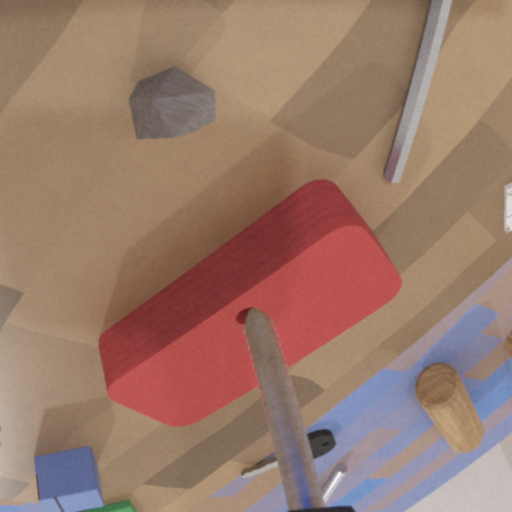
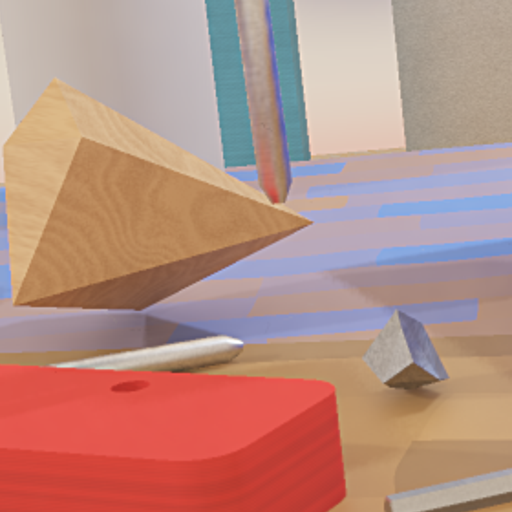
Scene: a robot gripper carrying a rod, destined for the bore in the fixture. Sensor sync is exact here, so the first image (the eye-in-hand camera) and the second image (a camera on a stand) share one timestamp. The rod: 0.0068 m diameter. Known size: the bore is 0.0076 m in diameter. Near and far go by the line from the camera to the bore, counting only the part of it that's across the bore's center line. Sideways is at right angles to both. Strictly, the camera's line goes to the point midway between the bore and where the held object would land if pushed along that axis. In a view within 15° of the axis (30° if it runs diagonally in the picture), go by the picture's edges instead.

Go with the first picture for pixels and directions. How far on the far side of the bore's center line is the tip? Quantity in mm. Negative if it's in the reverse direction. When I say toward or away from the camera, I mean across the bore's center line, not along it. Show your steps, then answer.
The first picture: tip at [254, 311], bore at [247, 315]
The second picture: tip at [278, 203], bore at [130, 386]
Let g be the gap along the axis, d the offset away from the first picture's camera, and s the offset to the right in the first picture
s ≈ 1.9 mm
In the first picture it looks -0.3 mm out along the axis: 0.81 g + 0.58 d = -0.3
In the second picture it looks 32.1 mm out along the axis: 0.97 g - 0.14 d - 0.22 s = 32.1
Solving: g = 27.8 mm, d = -39.4 mm
Answer: -39.4
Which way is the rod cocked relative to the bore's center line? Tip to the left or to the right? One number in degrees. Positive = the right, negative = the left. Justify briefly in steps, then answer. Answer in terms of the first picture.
Tip at [254, 311]
30 mm back along its center line: [287, 430]
If it were straight, that would be at [298, 428]
The difference has a component of 11.1 px to the left
At about 5.16 px/mm, that's 11.1 / 5.16 = 2.2 mm
Its tail end leans asin(2.2 / 30) = 4° that way, so its tip points to the right
Answer: 4
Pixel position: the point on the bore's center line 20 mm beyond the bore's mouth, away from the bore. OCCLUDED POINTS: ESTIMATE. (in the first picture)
[268, 370]
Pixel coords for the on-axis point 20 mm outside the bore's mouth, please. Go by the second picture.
[116, 284]
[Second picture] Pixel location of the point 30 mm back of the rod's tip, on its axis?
[258, 53]
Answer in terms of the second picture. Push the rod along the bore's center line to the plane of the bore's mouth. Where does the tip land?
[293, 337]
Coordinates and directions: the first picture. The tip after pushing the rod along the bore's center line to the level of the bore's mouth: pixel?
[218, 227]
